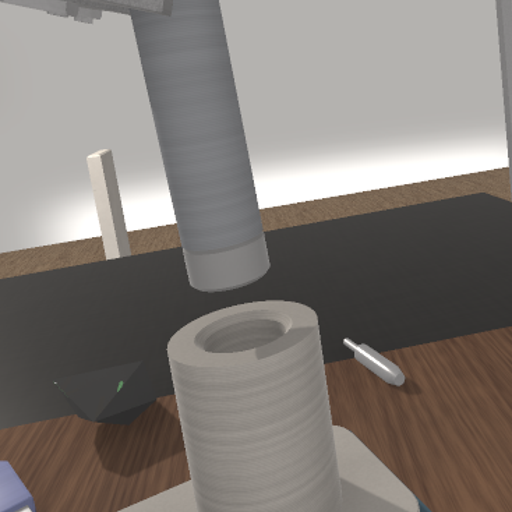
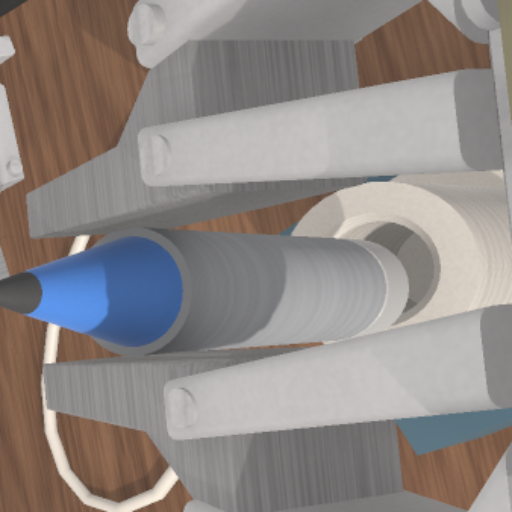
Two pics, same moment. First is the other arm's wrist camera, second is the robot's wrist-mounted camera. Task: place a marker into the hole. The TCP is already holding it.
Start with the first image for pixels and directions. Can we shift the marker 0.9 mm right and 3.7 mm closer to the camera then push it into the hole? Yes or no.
No. Tilt the marker's rear end 2° right, pivoting on its leading end. Then make that move, and push it straight in.
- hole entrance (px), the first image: [244, 329]
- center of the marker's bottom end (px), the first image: [231, 277]
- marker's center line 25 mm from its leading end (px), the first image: [210, 175]
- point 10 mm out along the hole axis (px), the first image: [237, 289]
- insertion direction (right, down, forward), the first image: [0.12, 0.98, 0.16]
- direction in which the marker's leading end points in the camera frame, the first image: [0.15, 0.97, 0.19]
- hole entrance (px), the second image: [372, 270]
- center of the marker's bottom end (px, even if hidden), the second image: [353, 289]
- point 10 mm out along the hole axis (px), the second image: [347, 271]
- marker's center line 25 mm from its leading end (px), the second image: [286, 290]
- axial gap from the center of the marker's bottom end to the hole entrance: 12.0 mm
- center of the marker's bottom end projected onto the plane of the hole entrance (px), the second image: [383, 287]
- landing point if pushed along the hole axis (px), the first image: [239, 324]

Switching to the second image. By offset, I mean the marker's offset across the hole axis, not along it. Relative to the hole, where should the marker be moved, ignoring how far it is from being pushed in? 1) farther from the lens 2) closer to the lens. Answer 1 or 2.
1

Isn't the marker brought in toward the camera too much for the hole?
Yes

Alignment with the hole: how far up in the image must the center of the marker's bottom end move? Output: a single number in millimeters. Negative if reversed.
+3.4

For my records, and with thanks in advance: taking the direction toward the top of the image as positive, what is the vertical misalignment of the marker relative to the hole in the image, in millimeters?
-3.4 mm
